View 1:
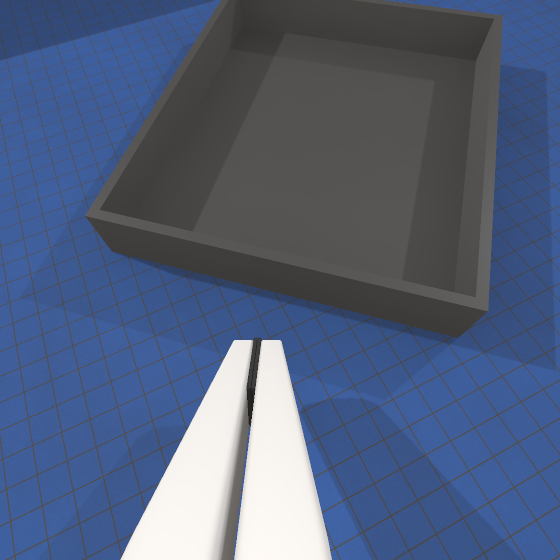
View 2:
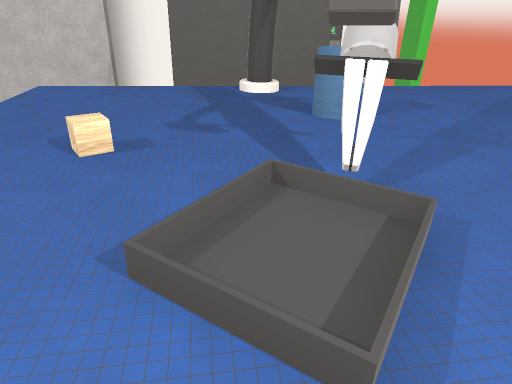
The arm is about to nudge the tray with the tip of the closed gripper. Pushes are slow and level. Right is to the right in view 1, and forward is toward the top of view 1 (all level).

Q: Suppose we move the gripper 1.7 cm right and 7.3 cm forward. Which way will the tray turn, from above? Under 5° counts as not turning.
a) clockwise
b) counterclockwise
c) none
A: c
